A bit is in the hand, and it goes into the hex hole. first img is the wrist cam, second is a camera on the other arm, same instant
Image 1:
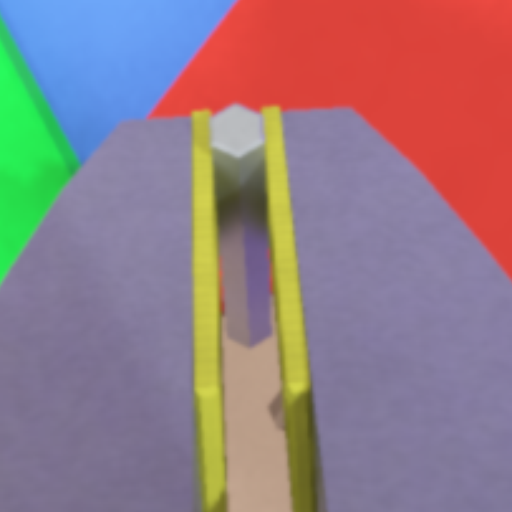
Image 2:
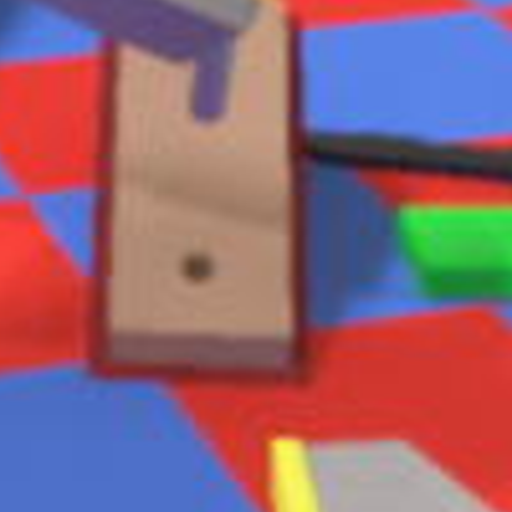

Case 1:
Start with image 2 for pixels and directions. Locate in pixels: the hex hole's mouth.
(197,267)
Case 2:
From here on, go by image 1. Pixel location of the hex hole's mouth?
(291,410)
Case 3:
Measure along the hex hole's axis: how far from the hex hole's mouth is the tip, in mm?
24.1 mm
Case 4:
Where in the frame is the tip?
(248,325)
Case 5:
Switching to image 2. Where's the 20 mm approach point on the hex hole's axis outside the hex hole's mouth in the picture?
(203,153)
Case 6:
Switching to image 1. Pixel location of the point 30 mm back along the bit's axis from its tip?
(237,130)
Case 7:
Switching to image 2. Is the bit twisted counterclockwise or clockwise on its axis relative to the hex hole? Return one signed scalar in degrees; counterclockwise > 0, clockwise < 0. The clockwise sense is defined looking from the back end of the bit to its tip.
-19
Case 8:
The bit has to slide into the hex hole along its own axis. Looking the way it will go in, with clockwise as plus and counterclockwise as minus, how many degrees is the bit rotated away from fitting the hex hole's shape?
+19°
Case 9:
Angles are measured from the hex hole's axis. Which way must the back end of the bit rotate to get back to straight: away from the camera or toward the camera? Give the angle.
Away from the camera, 4°
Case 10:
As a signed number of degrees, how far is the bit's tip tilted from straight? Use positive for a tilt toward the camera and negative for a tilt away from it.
-4°
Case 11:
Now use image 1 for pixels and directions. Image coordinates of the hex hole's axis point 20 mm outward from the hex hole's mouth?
(279,332)
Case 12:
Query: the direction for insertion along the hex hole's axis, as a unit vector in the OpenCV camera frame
[0.11, 0.57, 0.81]
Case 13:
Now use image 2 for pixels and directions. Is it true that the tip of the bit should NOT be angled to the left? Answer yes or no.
yes
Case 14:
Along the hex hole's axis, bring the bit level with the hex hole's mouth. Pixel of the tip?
(198,250)
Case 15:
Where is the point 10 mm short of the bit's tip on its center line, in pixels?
(214,53)
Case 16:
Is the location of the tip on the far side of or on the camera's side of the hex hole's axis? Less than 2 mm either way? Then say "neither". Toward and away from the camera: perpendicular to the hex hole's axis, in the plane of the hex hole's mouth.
far side
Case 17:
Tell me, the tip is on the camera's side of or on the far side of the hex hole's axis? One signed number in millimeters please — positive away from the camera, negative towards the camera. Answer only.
2.4
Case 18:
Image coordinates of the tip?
(205,111)
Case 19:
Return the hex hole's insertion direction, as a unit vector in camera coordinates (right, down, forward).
[0.04, 0.68, 0.74]
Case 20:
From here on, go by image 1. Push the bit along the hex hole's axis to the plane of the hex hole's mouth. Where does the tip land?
(266,420)
